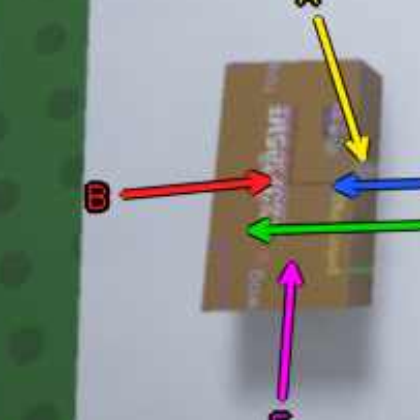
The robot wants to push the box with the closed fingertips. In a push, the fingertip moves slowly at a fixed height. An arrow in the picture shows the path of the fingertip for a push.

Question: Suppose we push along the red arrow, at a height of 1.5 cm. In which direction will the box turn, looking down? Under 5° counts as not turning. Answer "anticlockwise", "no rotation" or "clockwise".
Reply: no rotation
